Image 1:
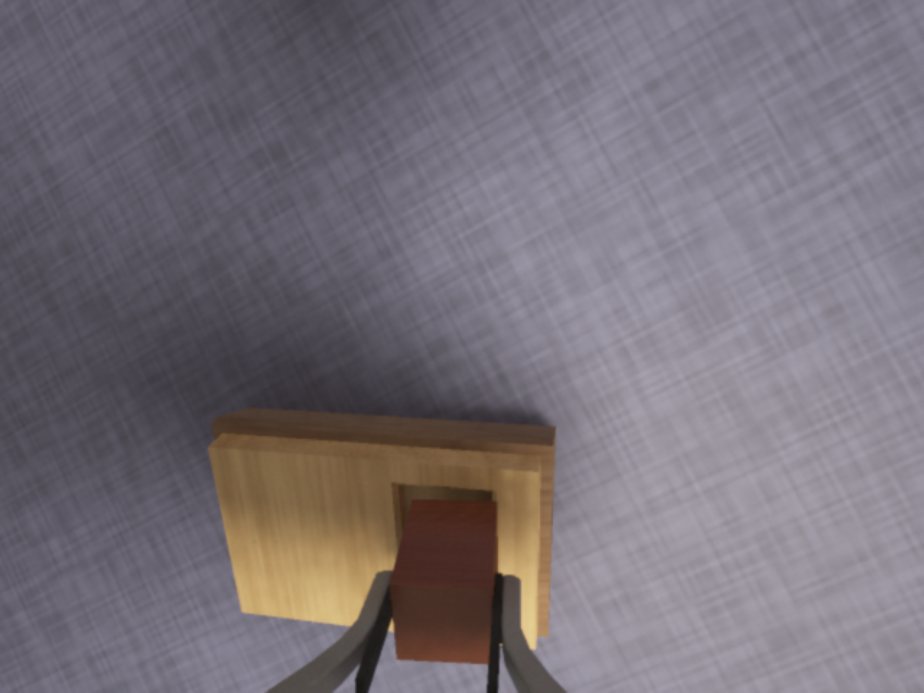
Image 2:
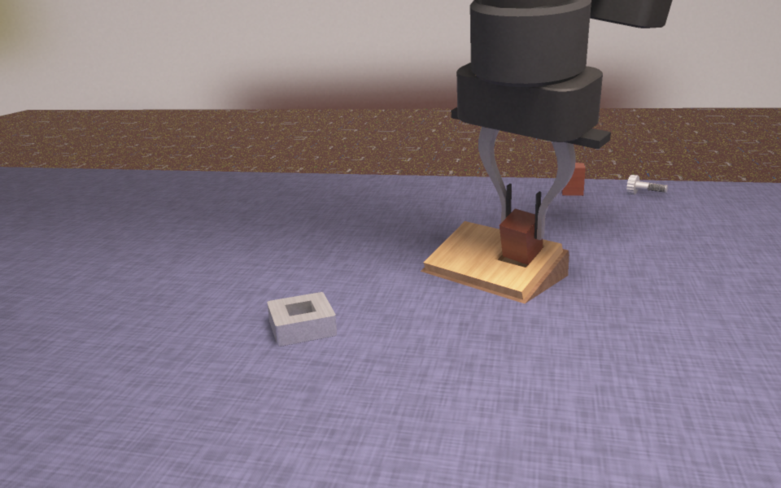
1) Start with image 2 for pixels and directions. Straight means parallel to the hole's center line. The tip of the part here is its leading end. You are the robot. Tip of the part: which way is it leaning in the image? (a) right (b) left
b

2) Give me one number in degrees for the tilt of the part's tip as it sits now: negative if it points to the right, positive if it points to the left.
+4°

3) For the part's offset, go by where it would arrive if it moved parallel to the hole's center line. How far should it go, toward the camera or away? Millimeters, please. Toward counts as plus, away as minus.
-1.8 mm

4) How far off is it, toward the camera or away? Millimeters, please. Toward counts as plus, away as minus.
+1.8 mm

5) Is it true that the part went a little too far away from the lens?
No

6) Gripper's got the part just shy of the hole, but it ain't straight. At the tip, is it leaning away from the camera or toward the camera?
Away

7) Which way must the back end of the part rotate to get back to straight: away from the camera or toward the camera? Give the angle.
Away from the camera, 3°

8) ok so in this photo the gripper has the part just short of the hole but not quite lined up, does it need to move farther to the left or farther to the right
farther to the left

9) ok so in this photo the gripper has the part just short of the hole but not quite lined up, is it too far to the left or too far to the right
too far to the right

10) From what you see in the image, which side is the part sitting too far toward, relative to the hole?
The right
